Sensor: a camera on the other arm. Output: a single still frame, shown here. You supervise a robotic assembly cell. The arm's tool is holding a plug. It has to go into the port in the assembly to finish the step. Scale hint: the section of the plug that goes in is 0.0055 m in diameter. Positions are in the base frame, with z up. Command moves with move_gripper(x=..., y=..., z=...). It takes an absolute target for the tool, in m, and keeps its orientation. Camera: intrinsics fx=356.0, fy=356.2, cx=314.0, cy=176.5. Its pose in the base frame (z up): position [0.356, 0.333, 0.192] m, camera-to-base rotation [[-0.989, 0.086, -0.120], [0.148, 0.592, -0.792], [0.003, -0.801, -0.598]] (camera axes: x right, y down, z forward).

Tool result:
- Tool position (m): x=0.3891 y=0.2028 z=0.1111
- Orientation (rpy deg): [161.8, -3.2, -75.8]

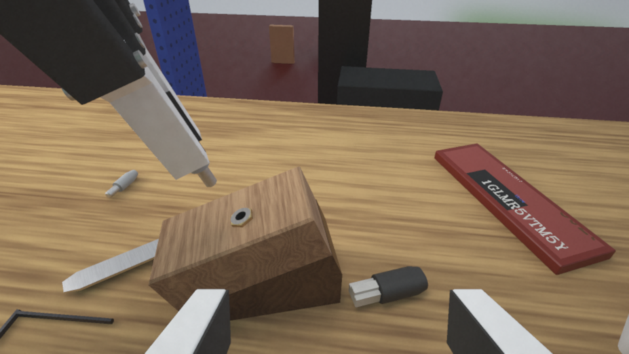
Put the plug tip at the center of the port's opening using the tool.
move_gripper(x=0.3796, y=0.1981, z=0.0861)
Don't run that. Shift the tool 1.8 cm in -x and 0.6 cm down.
move_gripper(x=0.3711, y=0.2028, z=0.1051)
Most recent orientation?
[161.8, -3.2, -75.8]
